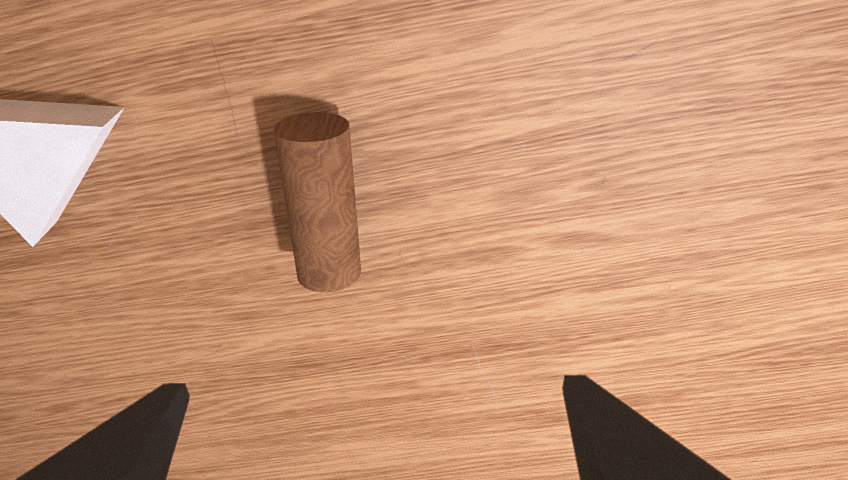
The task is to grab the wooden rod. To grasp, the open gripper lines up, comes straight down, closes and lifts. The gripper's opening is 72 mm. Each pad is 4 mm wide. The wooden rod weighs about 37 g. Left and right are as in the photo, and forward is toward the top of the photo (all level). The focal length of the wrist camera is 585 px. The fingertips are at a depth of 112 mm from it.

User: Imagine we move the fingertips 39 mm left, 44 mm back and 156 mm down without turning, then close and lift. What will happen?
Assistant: It's held firmly, and lifts cleanly.
